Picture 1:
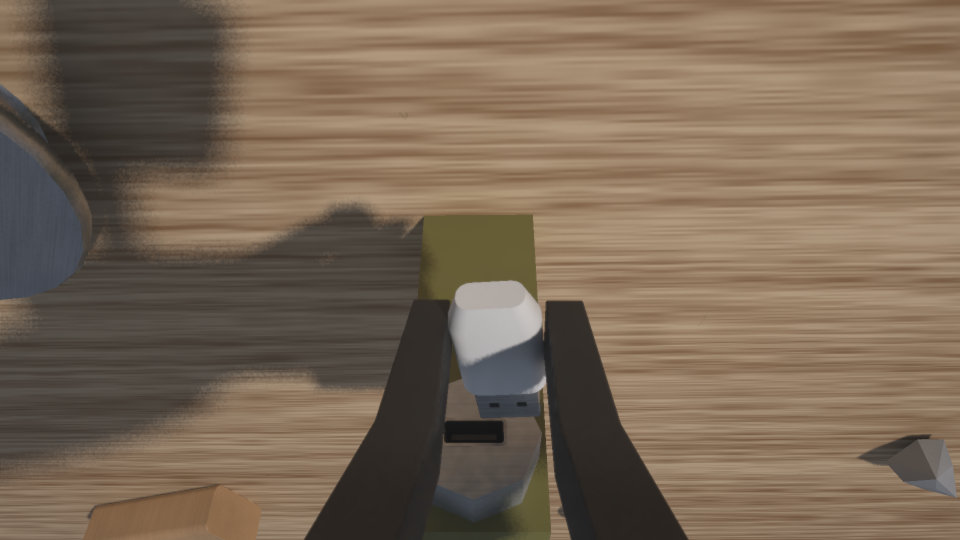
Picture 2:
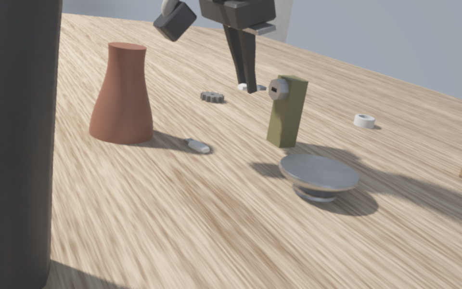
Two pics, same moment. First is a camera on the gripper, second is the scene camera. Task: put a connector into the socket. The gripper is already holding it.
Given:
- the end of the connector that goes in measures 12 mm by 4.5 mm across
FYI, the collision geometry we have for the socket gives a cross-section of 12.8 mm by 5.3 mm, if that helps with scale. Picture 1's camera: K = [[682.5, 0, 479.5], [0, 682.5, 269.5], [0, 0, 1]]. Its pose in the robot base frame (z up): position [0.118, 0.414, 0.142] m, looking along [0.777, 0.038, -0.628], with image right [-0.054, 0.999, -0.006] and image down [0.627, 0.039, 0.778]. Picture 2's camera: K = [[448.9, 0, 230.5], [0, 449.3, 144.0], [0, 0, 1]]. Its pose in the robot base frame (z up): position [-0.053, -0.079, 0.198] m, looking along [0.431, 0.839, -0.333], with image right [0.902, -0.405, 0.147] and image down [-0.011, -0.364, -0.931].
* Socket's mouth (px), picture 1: (473, 431)
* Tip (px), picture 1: (510, 407)
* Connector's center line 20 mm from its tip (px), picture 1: (501, 356)
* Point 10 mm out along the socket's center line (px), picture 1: (472, 409)
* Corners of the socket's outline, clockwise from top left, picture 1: (444, 420), (503, 420), (503, 443), (443, 443)
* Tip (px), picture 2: (263, 87)
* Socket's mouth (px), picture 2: (274, 89)
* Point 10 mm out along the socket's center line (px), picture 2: (267, 89)
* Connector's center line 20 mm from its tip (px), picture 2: (251, 87)
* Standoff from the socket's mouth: 12 mm
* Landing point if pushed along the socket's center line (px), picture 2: (271, 87)
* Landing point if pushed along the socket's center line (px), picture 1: (509, 433)
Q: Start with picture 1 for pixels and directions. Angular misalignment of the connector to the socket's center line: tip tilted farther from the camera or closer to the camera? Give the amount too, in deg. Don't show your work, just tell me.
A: 1° farther
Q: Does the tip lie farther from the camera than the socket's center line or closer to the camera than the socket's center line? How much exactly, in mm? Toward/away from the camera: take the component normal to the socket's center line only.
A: 0 mm
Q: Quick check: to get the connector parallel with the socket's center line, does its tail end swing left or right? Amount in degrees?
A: 6° right
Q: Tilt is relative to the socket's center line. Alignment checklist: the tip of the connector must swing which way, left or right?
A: left
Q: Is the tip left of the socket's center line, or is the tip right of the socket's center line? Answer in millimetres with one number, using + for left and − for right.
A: -8
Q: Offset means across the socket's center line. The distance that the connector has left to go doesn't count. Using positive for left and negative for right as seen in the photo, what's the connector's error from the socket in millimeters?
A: -8 mm
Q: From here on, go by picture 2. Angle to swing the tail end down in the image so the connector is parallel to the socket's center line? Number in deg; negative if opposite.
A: -1
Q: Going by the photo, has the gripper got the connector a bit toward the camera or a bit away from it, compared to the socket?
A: A bit away from the camera, 7 mm.
